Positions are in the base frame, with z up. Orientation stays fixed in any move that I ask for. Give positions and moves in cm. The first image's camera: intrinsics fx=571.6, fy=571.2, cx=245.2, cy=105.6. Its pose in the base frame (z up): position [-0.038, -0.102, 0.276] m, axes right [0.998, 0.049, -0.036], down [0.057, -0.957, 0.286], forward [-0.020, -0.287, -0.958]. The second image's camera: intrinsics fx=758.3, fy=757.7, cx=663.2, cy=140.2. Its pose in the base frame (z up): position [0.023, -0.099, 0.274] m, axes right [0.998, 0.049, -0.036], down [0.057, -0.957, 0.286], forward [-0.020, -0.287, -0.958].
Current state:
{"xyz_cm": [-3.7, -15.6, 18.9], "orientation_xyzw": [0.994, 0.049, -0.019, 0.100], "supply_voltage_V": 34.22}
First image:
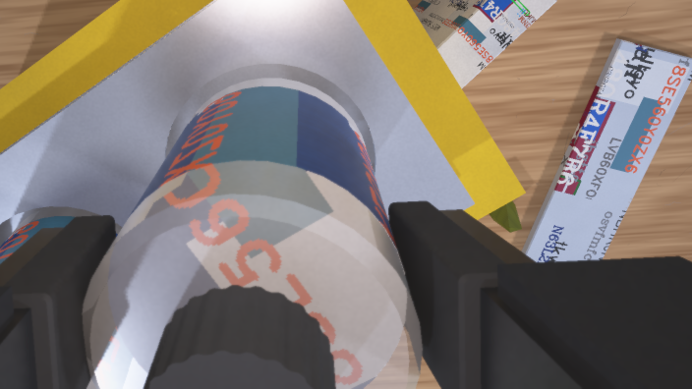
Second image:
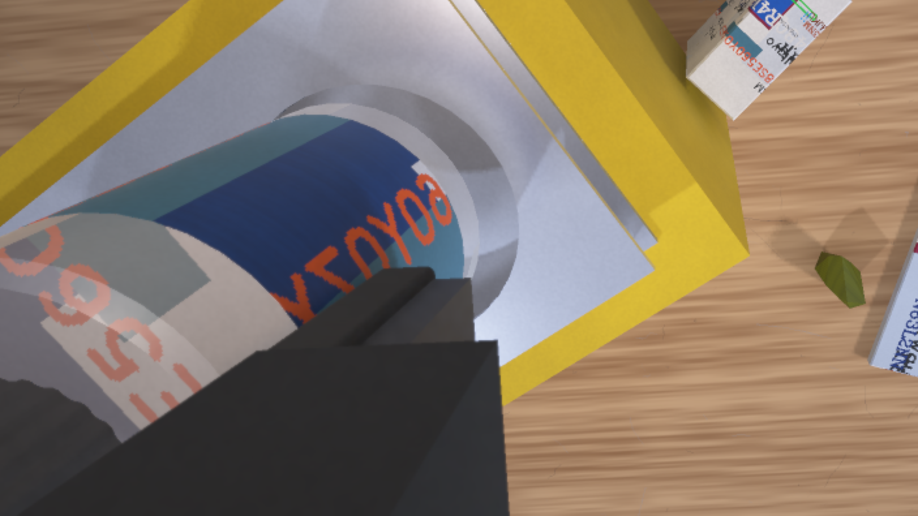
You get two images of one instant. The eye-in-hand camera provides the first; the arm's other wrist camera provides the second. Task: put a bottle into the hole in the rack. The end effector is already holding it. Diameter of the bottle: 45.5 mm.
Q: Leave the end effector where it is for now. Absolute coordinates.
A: [-3.7, -15.6, 18.9]
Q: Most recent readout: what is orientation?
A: [0.994, 0.049, -0.019, 0.100]
